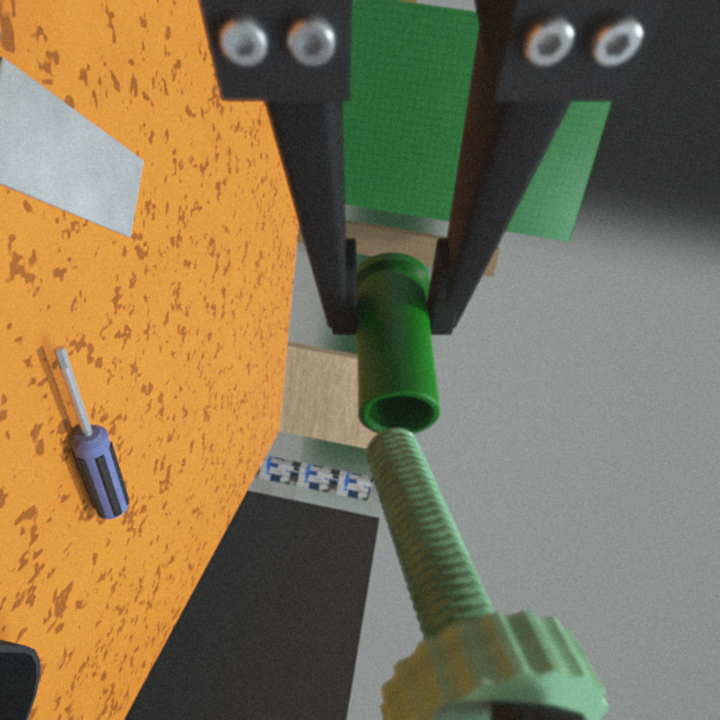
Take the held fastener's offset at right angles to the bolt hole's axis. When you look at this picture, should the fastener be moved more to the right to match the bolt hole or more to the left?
right
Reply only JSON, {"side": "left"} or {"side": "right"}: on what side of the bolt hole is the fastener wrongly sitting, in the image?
{"side": "left"}
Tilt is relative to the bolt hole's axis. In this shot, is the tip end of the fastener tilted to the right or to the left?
It's tilted to the left.
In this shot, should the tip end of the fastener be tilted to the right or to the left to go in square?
It should be tilted to the right.
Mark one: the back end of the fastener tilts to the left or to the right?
right
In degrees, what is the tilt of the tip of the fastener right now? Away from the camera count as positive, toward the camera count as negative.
+21°
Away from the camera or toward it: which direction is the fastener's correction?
Toward the camera.
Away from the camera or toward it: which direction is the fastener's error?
Away from the camera.
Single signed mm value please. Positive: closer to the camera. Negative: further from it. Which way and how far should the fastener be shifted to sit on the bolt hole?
5.5
